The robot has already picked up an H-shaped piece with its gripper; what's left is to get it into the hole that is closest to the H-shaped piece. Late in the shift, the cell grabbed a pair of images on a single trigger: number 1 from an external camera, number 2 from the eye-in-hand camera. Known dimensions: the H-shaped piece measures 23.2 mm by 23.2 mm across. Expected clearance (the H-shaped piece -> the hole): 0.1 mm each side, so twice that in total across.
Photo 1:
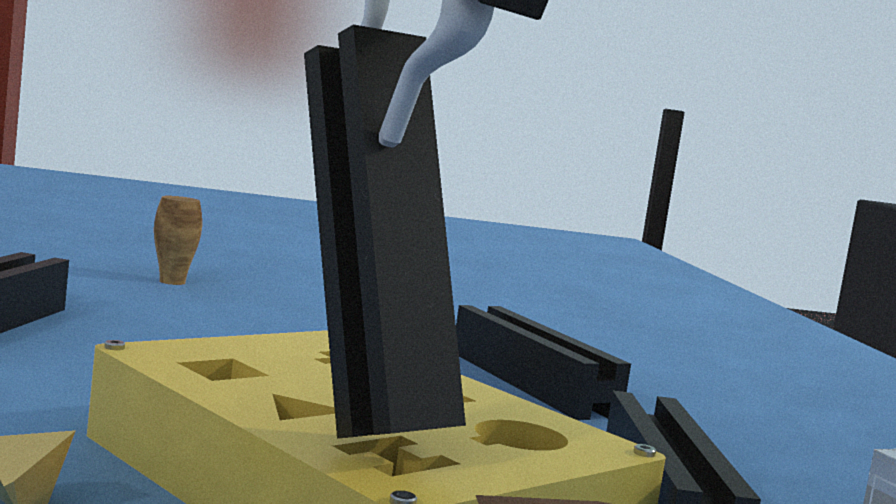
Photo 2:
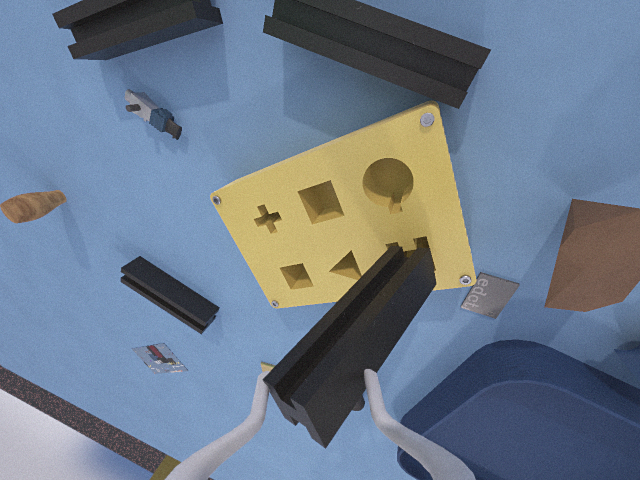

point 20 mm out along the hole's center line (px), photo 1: (406, 378)
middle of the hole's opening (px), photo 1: (396, 454)
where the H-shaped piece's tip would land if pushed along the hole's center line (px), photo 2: (414, 258)
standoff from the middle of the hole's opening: 6.7 mm
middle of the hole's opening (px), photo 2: (410, 257)
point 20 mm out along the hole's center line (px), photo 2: (407, 276)
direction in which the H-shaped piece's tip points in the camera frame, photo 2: [0.63, -0.51, 0.59]

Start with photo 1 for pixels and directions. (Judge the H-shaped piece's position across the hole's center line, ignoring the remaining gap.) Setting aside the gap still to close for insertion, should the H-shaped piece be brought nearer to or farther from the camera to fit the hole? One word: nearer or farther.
farther

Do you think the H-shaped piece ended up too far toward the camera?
Yes

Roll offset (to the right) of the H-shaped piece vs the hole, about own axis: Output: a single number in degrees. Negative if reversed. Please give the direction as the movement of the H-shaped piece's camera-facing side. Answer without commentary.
-5

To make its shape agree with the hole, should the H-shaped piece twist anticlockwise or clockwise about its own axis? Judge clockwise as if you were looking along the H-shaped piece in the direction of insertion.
anticlockwise
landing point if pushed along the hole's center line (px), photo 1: (397, 457)

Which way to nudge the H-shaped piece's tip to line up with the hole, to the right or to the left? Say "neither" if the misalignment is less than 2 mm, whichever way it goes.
neither

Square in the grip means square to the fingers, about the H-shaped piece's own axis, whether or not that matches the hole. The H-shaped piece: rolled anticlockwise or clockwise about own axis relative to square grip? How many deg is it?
anticlockwise, 23 deg

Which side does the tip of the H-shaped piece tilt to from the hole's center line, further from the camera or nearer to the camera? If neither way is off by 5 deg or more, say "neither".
nearer

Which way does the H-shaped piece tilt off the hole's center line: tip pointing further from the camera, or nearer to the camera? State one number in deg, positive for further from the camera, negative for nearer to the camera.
-17
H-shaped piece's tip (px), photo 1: (401, 432)
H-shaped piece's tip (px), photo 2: (413, 264)
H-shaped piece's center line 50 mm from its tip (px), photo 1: (382, 236)
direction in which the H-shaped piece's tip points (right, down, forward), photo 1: [0.10, 0.98, -0.14]

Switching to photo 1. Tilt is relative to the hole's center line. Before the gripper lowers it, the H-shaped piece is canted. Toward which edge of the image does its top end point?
Left
